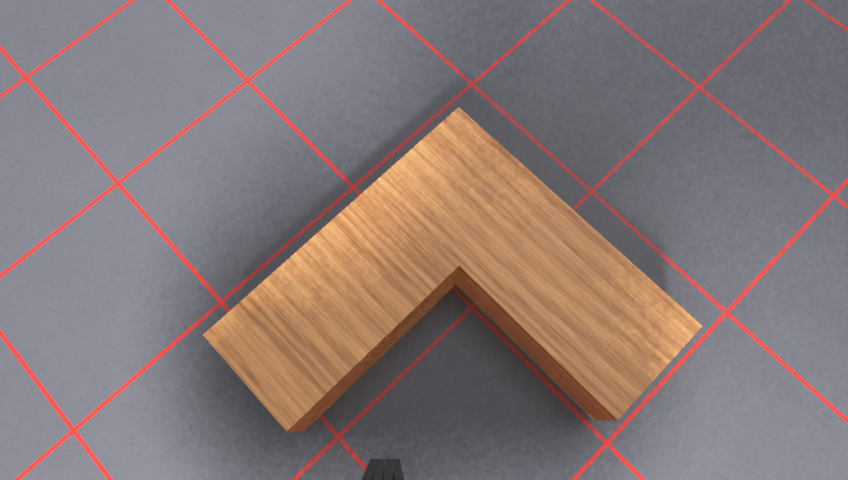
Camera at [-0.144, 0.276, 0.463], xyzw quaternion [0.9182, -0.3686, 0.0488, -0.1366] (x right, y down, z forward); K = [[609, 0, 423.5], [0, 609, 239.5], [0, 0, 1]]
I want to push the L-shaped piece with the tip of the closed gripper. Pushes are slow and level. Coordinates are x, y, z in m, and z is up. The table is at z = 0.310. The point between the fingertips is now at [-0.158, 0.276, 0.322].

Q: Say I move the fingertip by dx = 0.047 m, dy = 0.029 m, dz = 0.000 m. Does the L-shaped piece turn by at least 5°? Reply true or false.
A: true

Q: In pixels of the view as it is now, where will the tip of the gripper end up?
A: [448, 234]

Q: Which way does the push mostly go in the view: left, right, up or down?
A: up

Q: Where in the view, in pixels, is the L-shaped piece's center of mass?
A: [450, 280]

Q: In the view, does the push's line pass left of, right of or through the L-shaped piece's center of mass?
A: Left of it

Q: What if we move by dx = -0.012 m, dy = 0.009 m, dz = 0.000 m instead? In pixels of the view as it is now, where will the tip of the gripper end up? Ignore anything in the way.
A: [316, 477]
